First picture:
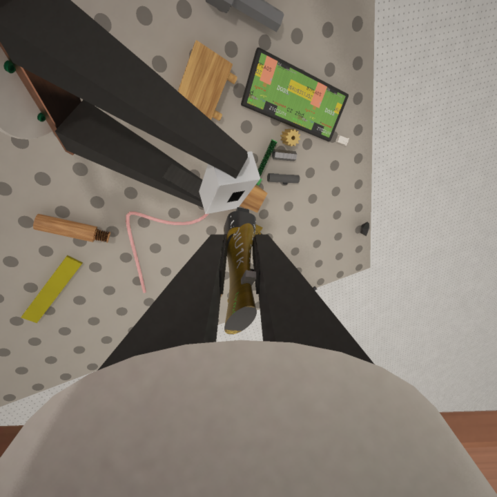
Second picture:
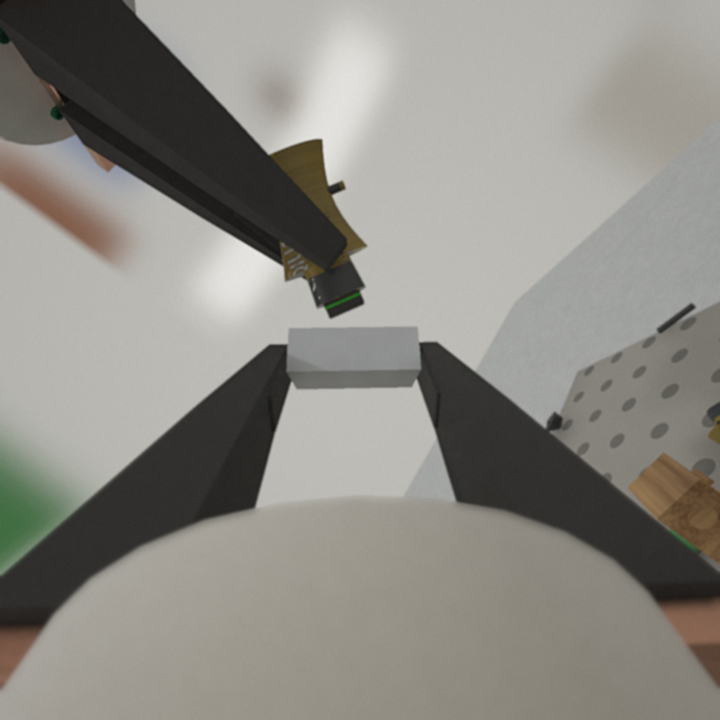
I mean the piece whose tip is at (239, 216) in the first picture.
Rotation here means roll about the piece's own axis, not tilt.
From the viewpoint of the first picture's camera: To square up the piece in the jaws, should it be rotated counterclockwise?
Yes
